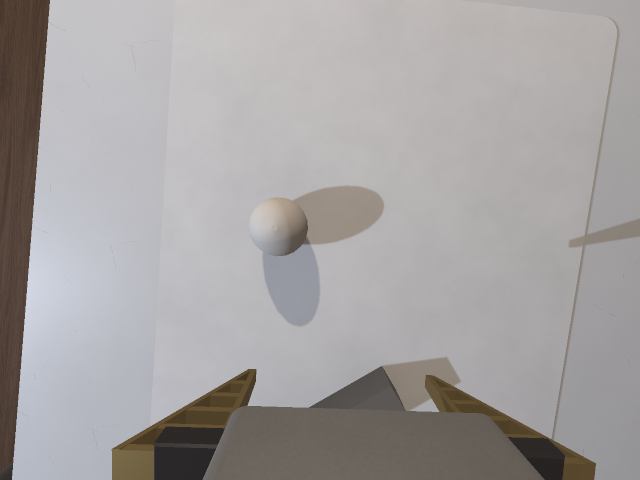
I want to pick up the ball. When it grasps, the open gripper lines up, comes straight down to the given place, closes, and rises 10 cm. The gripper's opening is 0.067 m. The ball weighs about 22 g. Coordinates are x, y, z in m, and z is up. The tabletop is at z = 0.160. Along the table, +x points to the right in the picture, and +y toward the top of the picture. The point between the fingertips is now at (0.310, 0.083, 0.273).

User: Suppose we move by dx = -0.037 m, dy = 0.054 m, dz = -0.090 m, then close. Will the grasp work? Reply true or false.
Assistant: true

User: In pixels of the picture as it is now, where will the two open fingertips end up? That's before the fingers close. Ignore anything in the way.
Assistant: (229, 229) and (325, 233)
